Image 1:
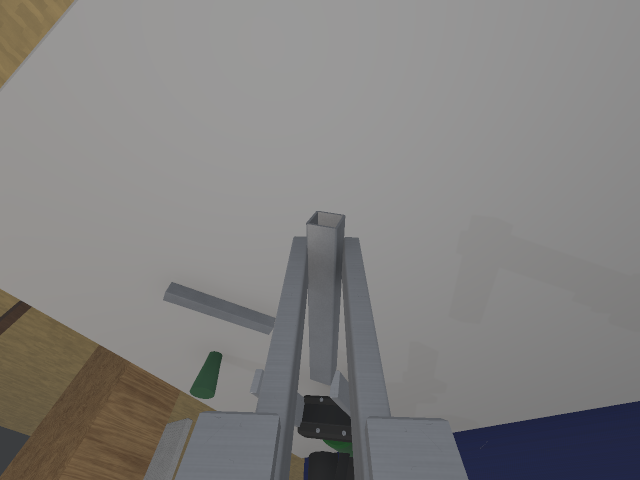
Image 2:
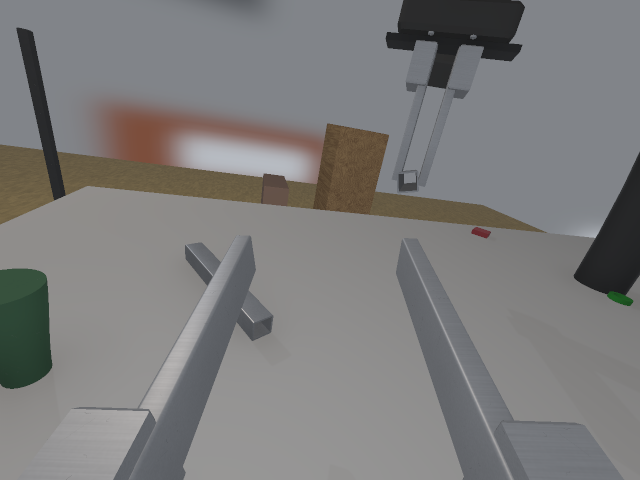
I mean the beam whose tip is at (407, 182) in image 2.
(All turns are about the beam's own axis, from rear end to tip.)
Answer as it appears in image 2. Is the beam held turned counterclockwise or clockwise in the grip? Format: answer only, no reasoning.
Counterclockwise
